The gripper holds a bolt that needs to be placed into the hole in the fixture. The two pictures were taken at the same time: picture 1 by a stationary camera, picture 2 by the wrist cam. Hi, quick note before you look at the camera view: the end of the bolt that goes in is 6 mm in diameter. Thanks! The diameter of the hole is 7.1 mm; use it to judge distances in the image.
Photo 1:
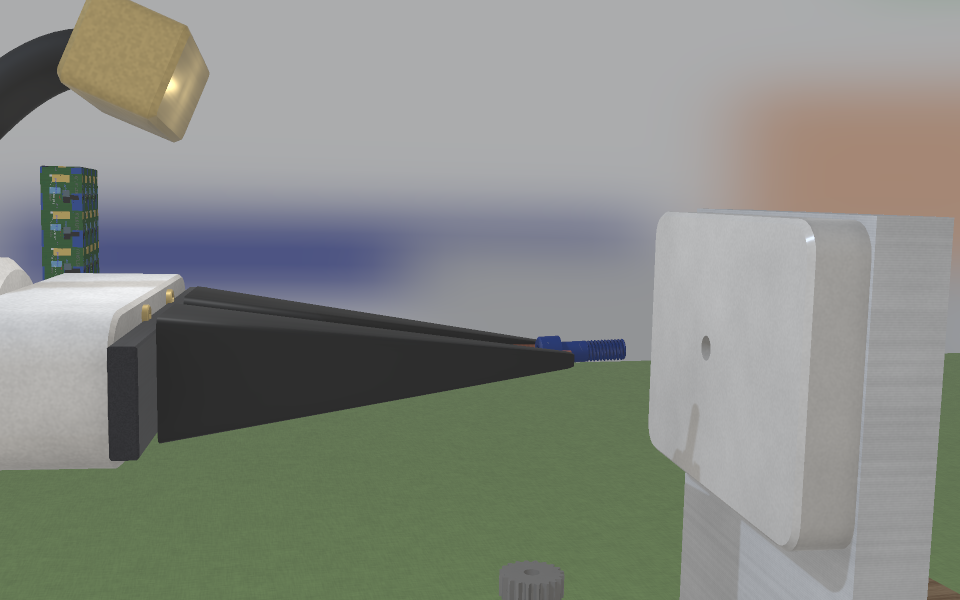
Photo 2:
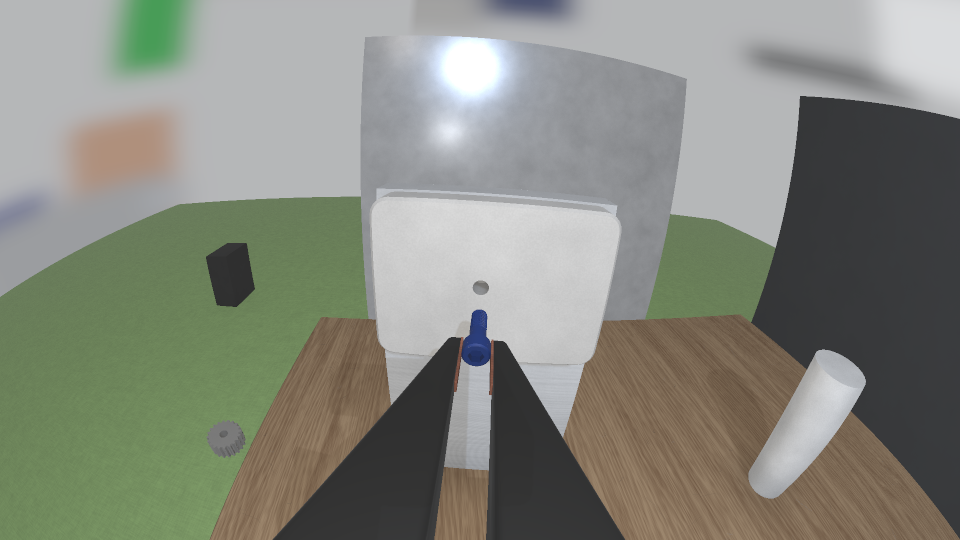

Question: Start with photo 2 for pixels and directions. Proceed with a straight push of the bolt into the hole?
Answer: Not yet. Swing the bolt's tail end 3 deg closer to the camera, pivoting on its tip. Then guide it straight in.
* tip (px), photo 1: (623, 349)
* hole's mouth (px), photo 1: (705, 348)
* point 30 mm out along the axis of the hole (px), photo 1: (602, 348)
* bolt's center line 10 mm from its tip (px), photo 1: (588, 351)
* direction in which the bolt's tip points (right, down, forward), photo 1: [0.99, -0.04, 0.14]
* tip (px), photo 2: (479, 315)
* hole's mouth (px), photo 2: (480, 287)
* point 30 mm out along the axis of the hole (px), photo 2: (477, 323)
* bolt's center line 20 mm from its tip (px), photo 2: (476, 348)
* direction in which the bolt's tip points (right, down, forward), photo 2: [0.05, -0.42, 0.91]
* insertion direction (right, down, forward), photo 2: [0.04, -0.37, 0.93]
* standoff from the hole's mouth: 24.1 mm
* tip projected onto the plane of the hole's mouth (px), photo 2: (481, 288)
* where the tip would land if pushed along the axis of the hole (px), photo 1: (706, 349)
